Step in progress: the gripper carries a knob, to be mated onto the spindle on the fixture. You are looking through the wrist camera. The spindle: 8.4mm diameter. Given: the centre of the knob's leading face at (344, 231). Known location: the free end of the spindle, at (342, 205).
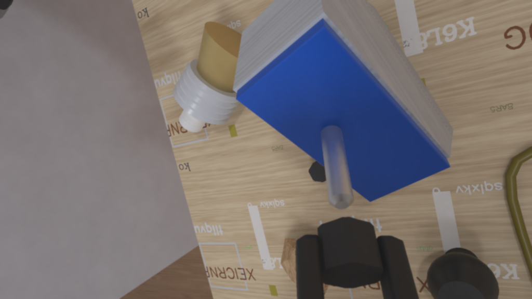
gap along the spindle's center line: 11 mm
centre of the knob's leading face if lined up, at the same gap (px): (346, 236)
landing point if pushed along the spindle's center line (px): (339, 200)
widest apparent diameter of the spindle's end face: 14 px
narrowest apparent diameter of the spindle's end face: 8 px

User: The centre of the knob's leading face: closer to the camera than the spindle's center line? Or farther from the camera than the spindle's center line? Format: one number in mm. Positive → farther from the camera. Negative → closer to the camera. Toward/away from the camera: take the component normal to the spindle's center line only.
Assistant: -3
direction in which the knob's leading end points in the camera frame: [0.03, -0.73, 0.68]
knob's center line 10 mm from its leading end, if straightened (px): (349, 263)
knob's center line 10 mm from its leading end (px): (349, 263)
